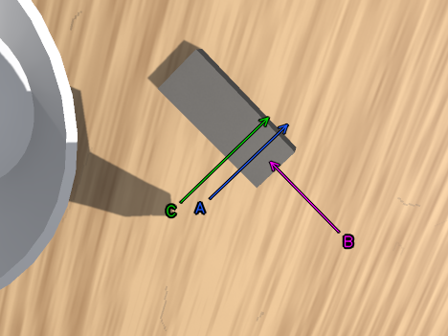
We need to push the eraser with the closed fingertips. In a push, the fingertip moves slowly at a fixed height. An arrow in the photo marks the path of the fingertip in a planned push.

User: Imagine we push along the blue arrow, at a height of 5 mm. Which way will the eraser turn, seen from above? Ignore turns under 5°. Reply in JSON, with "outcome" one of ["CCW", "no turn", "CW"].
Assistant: {"outcome": "CCW"}
